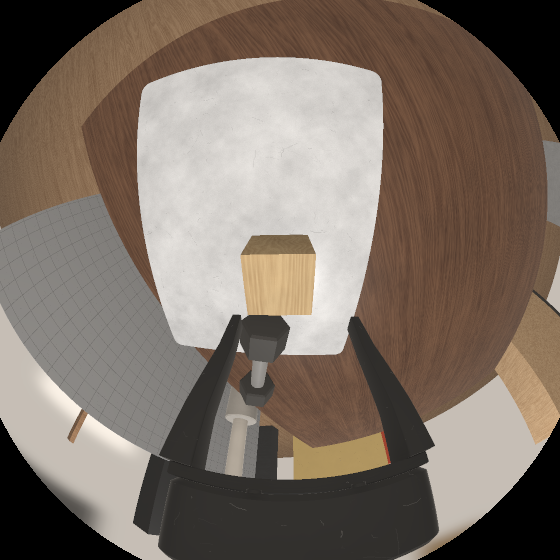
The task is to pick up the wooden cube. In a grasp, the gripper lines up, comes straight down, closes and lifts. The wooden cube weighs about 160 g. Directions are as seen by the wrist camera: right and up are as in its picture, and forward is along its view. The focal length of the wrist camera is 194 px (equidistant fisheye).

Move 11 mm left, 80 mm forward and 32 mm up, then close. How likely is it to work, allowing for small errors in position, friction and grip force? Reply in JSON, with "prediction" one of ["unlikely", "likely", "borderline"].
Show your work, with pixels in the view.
Open fingertips: [246, 276] and [314, 277]
Their height above the table: 35 mm
Way in: clear.
The fingers overlap it by 30 mm from their tips.
Width at the pads: 64 mm
Once gripped, the pads press on it head-on.
Weight: about 160 g
Center of mass: [279, 272], 5 mm horizontally from the middle of where it's gripped
The pads can hold that.
Answer: {"prediction": "likely"}

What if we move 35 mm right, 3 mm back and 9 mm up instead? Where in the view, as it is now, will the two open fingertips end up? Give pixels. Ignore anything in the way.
[294, 310] and [393, 309]

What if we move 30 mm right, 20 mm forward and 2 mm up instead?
[286, 314] and [374, 313]

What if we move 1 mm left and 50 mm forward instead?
[251, 310] and [329, 311]

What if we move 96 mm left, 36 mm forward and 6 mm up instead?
[155, 302] and [223, 307]

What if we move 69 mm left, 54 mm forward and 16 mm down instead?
[188, 323] and [257, 328]

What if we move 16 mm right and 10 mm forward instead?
[266, 319] and [363, 319]

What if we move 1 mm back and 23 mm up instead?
[240, 287] and [350, 290]

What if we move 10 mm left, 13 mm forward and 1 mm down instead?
[232, 318] and [330, 321]
